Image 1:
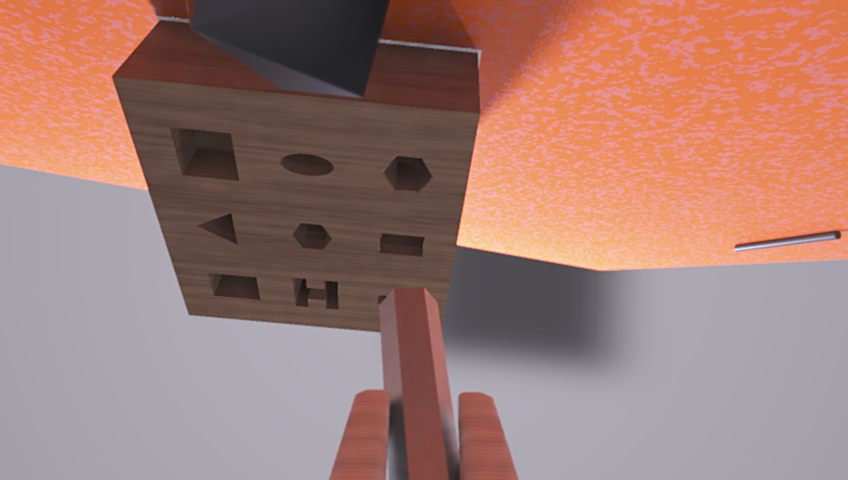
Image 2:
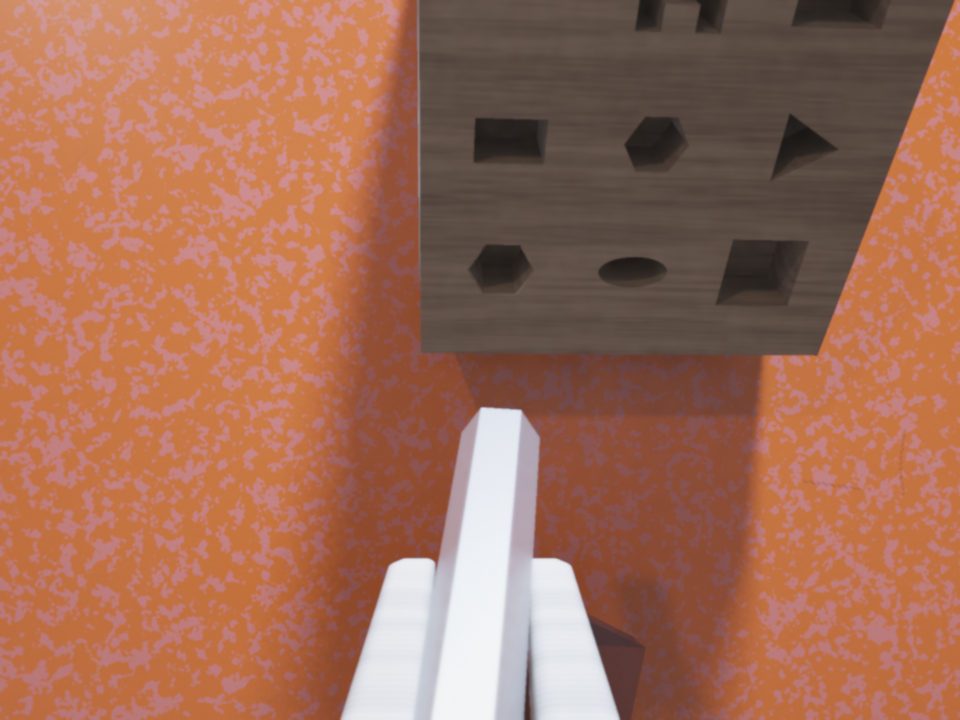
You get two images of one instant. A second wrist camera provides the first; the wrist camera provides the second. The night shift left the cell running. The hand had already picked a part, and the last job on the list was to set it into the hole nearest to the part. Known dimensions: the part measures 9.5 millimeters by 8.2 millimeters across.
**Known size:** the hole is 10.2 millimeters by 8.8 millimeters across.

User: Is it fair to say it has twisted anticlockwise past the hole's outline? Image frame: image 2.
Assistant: Yes

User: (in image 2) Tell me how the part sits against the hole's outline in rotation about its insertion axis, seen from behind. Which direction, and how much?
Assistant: Counterclockwise, 2 degrees

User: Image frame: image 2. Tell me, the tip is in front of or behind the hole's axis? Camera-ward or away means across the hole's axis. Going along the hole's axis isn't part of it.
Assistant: behind

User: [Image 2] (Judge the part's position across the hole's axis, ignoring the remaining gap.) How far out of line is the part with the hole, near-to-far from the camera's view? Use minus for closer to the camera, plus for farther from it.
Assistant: +1.6 mm

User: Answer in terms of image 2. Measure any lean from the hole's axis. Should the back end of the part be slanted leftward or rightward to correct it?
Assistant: It should be slanted rightward.

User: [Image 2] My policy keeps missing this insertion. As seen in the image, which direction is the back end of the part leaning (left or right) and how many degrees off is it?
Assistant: Left, 8 degrees

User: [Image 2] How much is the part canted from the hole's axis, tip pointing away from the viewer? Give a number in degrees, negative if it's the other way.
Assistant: 1
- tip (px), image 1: [408, 304]
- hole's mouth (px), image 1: [407, 174]
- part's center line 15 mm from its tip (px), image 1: [416, 386]
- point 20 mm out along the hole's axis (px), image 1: [400, 242]
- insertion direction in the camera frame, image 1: [0.05, -0.70, 0.71]
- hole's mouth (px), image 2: [501, 270]
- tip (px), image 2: [500, 435]
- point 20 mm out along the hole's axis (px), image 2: [511, 345]
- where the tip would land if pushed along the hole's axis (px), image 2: [485, 280]
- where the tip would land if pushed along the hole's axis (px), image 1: [419, 168]

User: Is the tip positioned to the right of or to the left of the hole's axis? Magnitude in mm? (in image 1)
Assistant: 2.4 mm right

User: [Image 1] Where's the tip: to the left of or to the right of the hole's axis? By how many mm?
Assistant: 2.4 mm right
